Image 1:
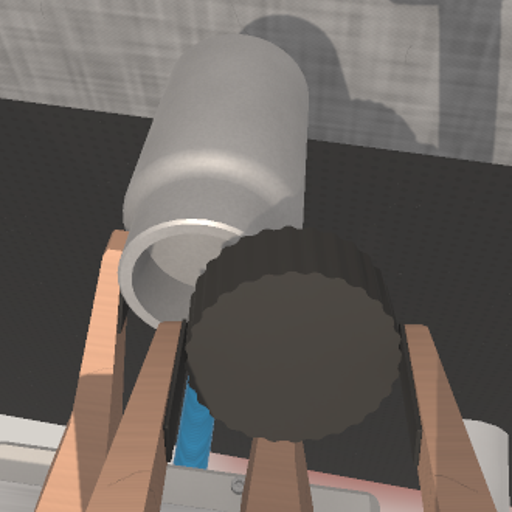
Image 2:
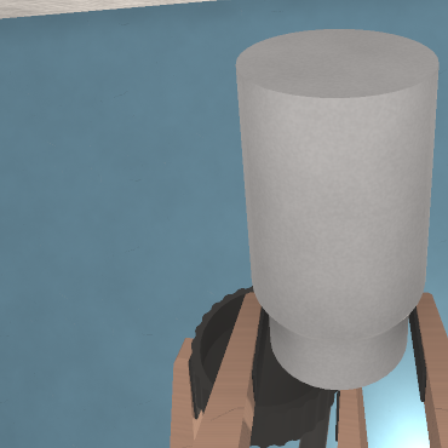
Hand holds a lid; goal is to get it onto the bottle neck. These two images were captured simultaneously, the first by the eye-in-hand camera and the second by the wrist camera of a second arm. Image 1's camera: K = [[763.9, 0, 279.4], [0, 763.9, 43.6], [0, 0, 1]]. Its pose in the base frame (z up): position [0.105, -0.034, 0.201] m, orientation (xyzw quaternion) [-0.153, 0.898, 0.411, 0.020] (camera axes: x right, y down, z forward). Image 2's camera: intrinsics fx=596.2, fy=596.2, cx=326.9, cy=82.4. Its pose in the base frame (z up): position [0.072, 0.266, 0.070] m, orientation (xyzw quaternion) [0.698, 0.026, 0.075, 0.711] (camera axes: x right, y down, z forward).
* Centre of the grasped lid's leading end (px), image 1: [290, 310]
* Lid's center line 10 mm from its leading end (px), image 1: [292, 347]
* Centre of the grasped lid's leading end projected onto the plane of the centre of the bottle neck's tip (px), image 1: [291, 286]

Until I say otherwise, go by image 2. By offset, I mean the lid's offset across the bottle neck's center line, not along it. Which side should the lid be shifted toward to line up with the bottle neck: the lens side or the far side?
the lens side

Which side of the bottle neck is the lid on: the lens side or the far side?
the far side

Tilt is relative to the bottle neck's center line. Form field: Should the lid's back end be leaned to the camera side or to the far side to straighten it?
The back end should be leaned 8° to the camera side.
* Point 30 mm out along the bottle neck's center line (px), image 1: [172, 416]
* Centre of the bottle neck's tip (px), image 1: [199, 286]
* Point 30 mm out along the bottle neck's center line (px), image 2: [339, 419]
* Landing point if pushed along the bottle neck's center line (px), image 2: [266, 323]
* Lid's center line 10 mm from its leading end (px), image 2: [267, 366]
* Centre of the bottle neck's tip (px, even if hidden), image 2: [338, 334]
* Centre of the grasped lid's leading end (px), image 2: [267, 342]
